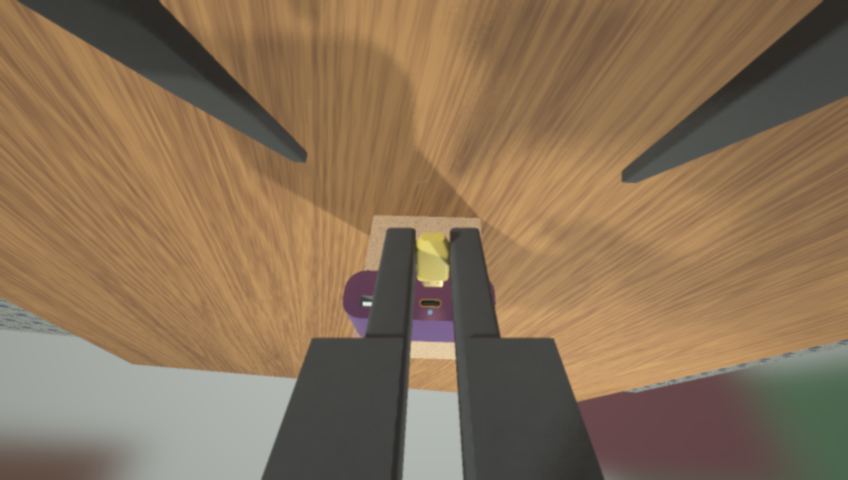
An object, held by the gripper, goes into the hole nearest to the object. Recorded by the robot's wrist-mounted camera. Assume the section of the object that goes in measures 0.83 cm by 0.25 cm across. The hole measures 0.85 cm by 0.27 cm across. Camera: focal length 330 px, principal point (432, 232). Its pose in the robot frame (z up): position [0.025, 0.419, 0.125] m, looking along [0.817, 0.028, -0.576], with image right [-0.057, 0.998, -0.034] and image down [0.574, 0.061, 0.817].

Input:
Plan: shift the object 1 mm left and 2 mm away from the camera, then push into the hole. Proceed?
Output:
Not yet. That move goes the wrong way. Shift the object 1 mm left and 2 mm toward the camera. Then guide it straight in.
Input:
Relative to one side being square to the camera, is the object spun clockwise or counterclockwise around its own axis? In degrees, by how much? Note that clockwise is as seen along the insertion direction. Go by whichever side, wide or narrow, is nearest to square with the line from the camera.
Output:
0°
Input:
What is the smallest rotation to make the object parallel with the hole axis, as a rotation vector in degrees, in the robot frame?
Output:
[0, 0, 0]
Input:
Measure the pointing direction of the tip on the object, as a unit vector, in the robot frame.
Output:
[1.00, 0.06, 0.00]
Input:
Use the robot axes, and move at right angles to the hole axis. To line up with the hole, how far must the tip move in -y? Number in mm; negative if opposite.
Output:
1
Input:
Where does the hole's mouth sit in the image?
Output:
(430, 303)
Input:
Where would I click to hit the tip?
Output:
(432, 283)
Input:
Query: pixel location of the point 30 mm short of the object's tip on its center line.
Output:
(432, 241)
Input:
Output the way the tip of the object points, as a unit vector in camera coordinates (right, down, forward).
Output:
[0.00, 0.58, 0.82]
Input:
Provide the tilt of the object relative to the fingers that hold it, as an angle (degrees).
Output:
70°
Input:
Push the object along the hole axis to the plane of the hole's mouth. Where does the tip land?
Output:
(432, 299)
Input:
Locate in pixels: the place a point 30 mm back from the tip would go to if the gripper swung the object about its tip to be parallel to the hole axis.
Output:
(432, 241)
